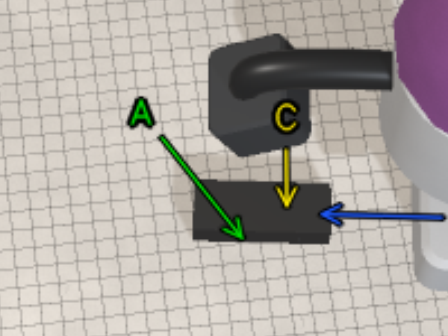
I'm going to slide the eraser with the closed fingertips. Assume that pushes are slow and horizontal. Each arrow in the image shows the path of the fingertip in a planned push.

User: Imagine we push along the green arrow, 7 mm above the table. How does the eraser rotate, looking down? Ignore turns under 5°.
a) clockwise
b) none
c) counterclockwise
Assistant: c
